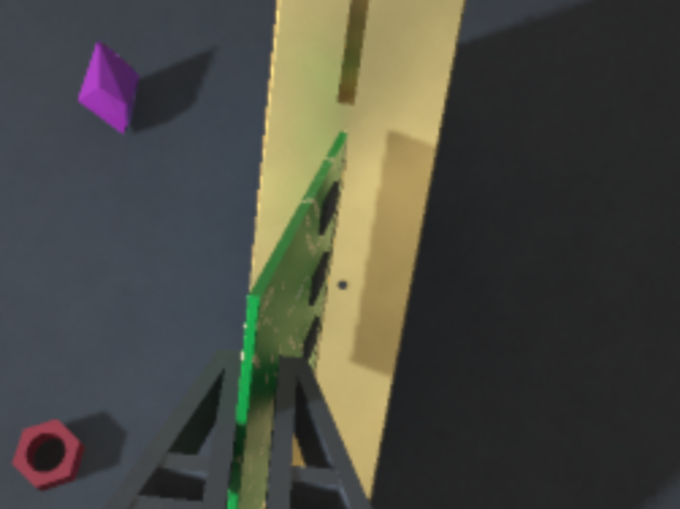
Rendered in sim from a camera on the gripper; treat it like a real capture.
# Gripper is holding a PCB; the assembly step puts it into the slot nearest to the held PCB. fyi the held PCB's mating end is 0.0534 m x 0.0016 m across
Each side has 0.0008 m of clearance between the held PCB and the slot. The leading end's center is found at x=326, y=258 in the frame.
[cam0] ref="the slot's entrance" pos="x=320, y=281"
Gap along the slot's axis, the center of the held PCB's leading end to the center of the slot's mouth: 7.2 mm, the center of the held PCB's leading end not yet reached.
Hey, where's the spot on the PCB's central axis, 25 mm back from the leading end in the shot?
x=294, y=331

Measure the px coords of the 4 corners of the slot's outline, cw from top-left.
x=329, y=157, x=346, y=160, x=313, y=389, x=298, y=387

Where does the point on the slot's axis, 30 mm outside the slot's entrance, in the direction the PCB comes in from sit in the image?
x=306, y=373

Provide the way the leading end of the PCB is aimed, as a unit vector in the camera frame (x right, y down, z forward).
[0.24, -0.42, 0.88]

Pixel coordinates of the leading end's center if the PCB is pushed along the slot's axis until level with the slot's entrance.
x=329, y=240

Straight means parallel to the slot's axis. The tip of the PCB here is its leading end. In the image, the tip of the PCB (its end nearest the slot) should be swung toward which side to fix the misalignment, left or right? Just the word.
left

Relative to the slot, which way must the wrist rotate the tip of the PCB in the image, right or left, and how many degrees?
Left, 8 degrees

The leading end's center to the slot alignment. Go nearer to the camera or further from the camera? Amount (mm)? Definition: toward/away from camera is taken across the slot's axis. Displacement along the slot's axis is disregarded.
9.8 mm further

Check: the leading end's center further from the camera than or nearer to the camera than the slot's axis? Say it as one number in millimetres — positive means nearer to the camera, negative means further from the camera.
9.8
